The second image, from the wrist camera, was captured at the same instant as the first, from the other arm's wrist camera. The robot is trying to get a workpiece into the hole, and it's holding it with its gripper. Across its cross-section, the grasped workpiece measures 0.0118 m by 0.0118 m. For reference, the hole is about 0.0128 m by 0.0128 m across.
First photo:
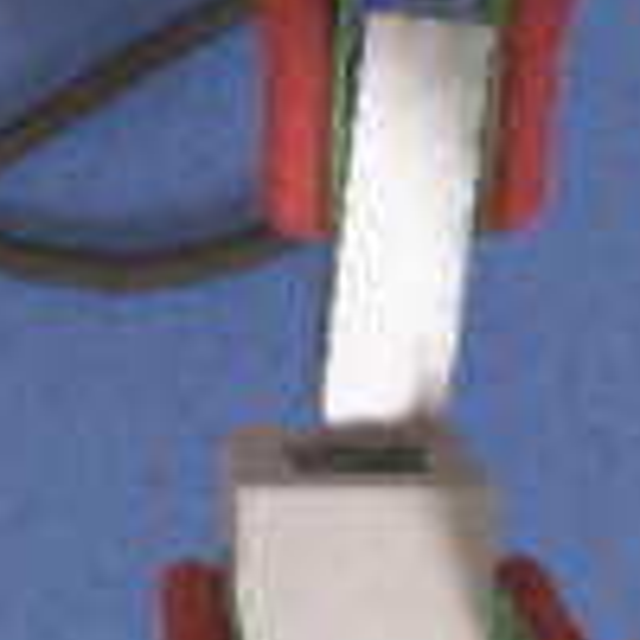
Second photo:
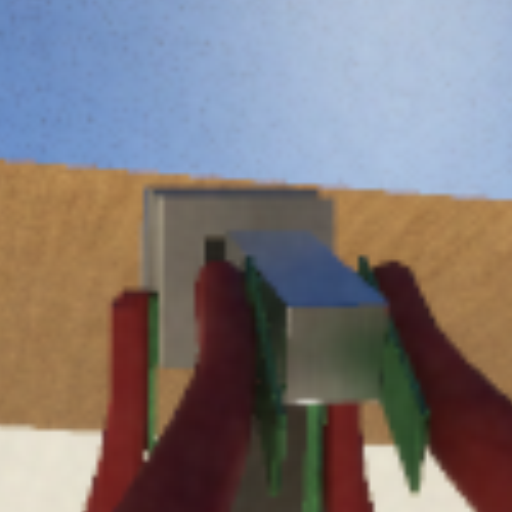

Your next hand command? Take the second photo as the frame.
Tilt the workpiece's tail end 3° to the left and 10° toward the top of the picture, pivoting on its tip. Shift the workpiece 2 mm to the left and 2 mm toward the bottom of the picture. Then guide it straight in.
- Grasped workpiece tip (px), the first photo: (371, 425)
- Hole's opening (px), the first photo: (354, 454)
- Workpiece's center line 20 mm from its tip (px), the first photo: (394, 239)
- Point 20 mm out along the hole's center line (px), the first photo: (359, 259)
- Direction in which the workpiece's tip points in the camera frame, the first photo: [-0.06, 0.92, 0.38]
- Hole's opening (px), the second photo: (249, 283)
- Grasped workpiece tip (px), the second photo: (265, 269)
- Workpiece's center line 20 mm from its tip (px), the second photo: (293, 304)
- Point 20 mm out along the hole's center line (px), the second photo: (266, 294)
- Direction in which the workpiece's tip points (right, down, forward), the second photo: [-0.07, -0.10, 0.99]
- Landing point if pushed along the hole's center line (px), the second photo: (262, 268)
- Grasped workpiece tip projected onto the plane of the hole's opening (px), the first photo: (370, 449)
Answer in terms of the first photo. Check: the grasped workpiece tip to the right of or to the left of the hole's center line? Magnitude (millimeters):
2 mm right
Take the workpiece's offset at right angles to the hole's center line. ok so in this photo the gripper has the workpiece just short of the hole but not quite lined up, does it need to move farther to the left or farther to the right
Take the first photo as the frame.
farther to the left
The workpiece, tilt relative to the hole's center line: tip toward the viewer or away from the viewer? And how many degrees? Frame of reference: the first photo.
9° away
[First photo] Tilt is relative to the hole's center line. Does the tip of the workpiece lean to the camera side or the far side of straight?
It leans to the far side, by 9°.
